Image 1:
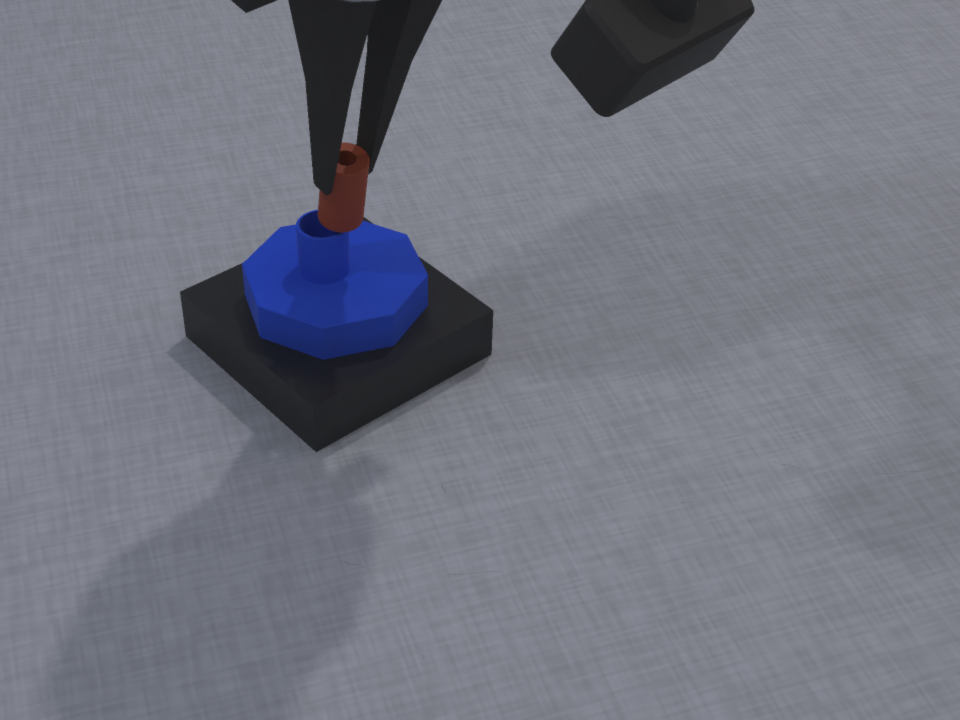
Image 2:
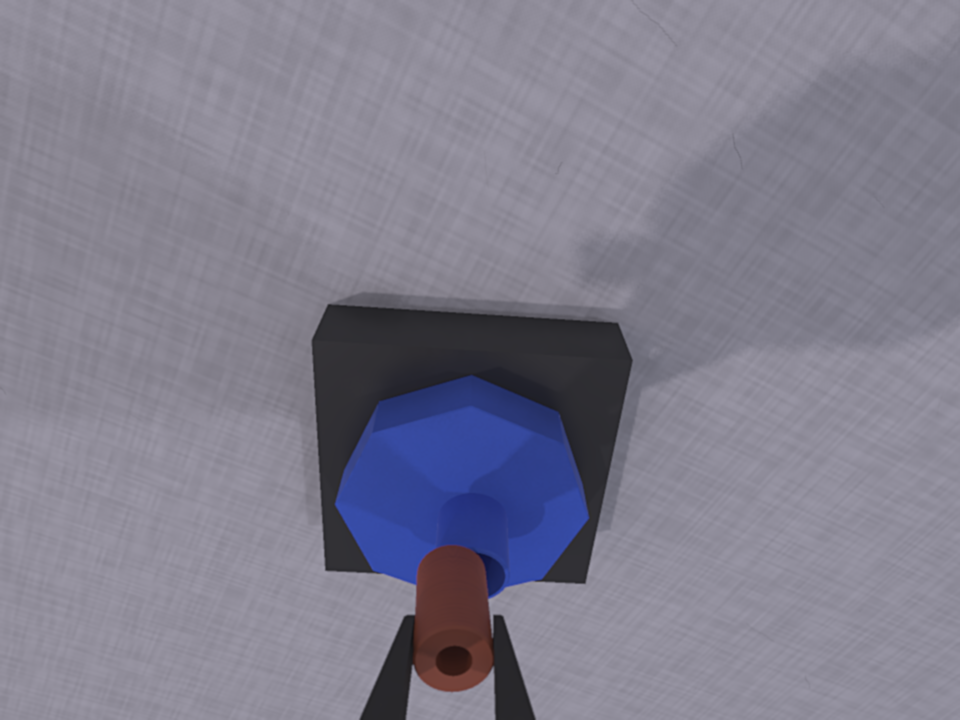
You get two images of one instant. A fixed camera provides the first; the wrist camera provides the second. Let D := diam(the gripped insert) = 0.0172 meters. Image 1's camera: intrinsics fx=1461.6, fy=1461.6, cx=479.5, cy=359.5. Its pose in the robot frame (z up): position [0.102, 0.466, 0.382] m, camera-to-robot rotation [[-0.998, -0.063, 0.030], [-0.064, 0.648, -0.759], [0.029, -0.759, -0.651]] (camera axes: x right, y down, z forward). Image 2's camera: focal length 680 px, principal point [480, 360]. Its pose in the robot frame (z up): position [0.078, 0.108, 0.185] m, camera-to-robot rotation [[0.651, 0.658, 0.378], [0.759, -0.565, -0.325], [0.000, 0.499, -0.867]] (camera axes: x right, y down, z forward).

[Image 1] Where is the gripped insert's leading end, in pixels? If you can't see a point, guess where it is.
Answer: [340, 215]
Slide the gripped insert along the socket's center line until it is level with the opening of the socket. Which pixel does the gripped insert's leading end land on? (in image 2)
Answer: [451, 563]
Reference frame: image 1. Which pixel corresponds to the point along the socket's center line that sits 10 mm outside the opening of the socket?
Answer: [321, 201]
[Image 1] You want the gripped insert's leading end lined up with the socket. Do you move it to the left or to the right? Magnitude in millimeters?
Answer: 7.0 mm left
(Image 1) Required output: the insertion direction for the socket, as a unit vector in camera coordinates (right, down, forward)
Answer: [-0.03, 0.76, 0.65]
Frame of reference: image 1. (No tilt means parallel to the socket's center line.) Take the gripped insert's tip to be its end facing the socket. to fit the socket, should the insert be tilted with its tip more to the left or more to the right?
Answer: right
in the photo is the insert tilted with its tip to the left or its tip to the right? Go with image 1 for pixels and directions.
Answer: left
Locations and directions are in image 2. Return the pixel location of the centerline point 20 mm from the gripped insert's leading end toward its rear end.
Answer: [452, 628]
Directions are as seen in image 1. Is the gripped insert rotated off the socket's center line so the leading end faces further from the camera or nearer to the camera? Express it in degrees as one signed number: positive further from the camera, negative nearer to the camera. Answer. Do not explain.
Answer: 12
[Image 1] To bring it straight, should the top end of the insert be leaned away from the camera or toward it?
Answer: Lean it 12 degrees away from the camera.
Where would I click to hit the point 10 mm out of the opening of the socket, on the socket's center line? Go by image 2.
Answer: [471, 608]
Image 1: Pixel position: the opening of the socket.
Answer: [322, 223]
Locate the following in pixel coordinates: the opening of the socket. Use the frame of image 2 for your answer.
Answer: [471, 576]
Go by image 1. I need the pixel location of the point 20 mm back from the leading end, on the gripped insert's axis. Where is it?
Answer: [344, 177]
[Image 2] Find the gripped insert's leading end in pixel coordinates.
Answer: [451, 574]
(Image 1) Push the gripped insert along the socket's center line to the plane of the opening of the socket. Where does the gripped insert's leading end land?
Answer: [340, 223]
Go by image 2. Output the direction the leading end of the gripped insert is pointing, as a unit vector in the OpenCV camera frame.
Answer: [-0.06, -0.30, 0.95]
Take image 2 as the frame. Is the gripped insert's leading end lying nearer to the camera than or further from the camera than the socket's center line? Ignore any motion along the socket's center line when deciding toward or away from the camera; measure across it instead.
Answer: nearer
